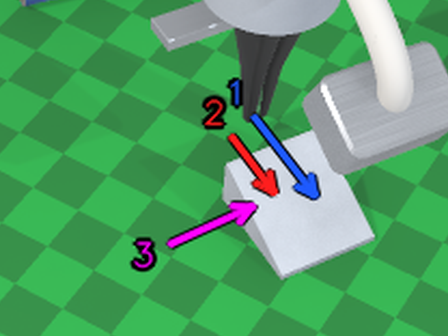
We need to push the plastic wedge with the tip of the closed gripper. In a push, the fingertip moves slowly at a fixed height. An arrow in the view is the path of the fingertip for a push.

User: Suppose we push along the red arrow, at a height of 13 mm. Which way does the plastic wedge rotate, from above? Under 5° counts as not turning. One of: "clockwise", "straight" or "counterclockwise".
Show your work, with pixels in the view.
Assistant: The push goes from (232, 137) to (273, 191).
In the view, it goes mostly down.
The center of mass is at (291, 197). Projected to the push's height, it's at (292, 190).
The push's line passes left of the center of mass.
Pushing down, left of the center of mass, turns it counterclockwise.
Answer: counterclockwise
